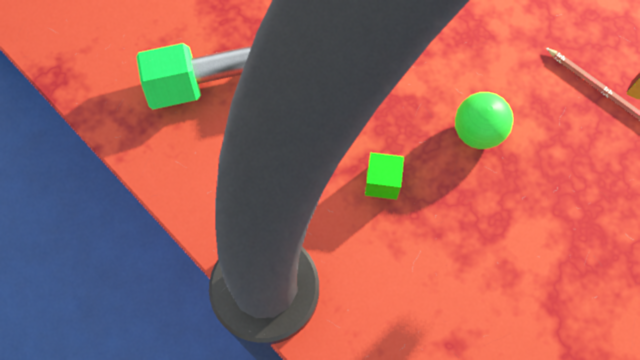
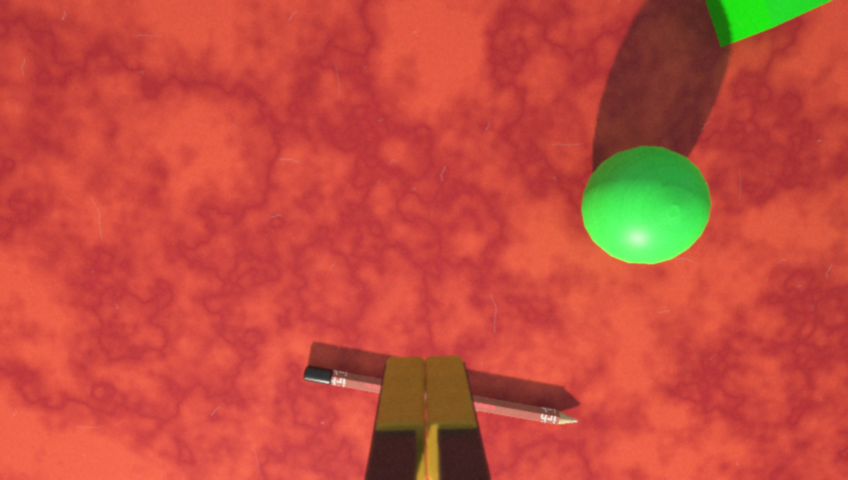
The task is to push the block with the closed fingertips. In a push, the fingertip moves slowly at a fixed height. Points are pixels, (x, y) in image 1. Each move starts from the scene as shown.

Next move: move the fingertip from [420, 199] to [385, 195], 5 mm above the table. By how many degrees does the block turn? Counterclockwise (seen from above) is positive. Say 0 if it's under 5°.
-47

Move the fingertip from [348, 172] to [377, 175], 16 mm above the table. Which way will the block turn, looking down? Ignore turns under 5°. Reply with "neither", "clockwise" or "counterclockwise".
neither
